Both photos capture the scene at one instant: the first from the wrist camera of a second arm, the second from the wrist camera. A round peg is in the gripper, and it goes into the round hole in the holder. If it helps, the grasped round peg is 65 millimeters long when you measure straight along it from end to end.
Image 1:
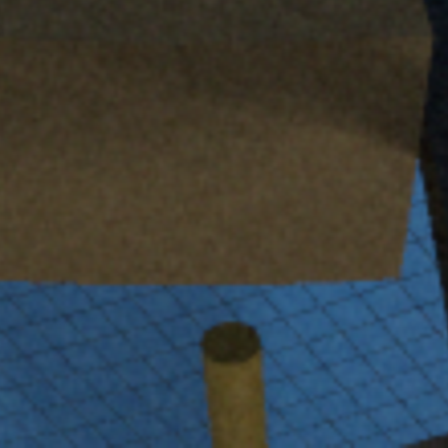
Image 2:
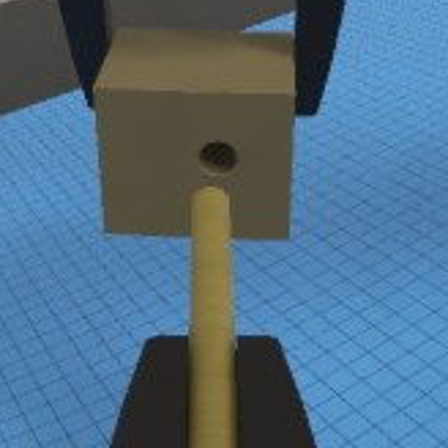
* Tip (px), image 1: [230, 342]
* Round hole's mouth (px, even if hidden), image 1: [232, 178]
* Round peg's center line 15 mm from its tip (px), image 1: [237, 420]
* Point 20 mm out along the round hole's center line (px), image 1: [228, 305]
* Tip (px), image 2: [210, 202]
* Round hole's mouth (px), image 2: [217, 159]
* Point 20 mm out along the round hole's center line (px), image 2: [210, 219]
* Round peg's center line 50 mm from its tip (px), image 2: [213, 430]
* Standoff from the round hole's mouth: 21.2 mm
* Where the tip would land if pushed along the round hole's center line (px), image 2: [218, 139]
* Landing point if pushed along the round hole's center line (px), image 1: [235, 209]

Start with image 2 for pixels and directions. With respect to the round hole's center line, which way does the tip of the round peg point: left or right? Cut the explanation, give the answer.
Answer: Left

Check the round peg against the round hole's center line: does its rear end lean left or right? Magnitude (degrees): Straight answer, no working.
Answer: Right, 4°

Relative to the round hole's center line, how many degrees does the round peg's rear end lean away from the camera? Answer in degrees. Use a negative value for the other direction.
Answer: 0

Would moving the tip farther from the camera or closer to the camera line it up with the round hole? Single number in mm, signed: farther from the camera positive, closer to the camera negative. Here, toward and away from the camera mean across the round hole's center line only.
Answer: 4.4

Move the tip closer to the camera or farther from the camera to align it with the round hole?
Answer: Farther
